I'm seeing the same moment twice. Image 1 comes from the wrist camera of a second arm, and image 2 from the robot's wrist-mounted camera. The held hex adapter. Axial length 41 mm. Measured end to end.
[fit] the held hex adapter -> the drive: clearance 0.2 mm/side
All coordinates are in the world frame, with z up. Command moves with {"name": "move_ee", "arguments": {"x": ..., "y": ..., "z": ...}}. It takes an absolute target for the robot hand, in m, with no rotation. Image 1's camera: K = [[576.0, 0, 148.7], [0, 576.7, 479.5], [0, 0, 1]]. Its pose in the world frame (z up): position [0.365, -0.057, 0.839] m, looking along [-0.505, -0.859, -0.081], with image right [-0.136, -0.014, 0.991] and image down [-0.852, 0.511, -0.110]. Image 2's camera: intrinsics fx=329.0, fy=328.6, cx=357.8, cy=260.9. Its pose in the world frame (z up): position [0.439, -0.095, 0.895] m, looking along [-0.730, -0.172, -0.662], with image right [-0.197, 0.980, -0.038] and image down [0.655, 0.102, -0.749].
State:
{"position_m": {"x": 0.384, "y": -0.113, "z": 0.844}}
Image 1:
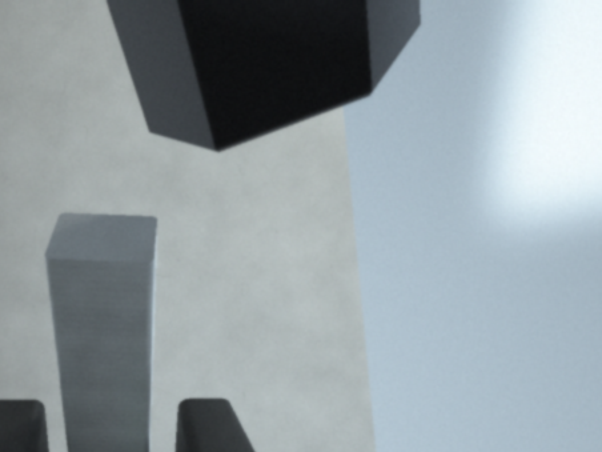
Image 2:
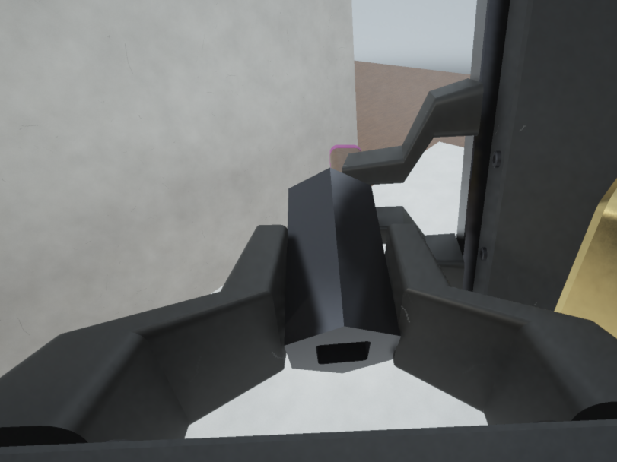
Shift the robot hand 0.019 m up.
{"name": "move_ee", "arguments": {"x": 0.384, "y": -0.113, "z": 0.863}}
